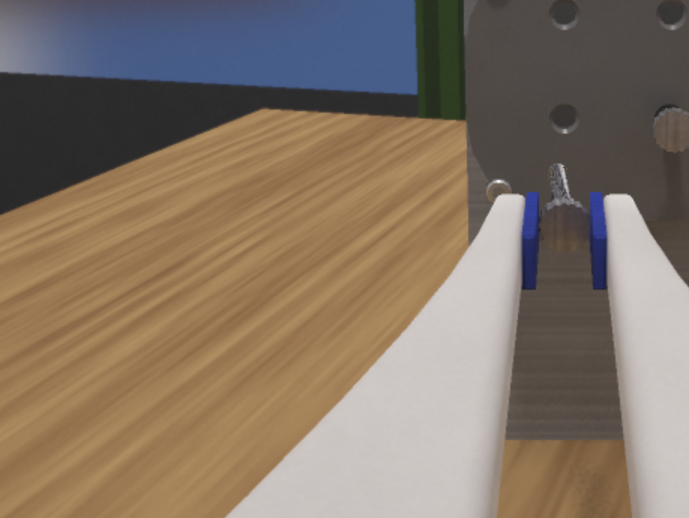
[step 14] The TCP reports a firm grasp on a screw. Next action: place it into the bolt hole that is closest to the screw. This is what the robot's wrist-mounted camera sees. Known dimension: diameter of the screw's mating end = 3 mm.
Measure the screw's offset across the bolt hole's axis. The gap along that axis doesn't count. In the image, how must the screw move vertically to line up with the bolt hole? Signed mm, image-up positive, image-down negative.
+4.9 mm
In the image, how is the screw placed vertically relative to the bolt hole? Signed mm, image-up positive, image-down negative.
-4.9 mm
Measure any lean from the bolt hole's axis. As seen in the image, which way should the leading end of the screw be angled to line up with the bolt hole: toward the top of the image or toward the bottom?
bottom
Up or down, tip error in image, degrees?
Up 2°
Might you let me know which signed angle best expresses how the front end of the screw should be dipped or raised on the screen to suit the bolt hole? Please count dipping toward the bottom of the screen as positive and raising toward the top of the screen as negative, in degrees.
+2°
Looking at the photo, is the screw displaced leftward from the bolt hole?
Yes
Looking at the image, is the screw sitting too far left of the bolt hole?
Yes
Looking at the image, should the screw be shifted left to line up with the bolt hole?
No
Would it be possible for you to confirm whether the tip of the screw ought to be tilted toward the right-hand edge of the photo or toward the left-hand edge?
It ought to be tilted toward the right-hand edge.
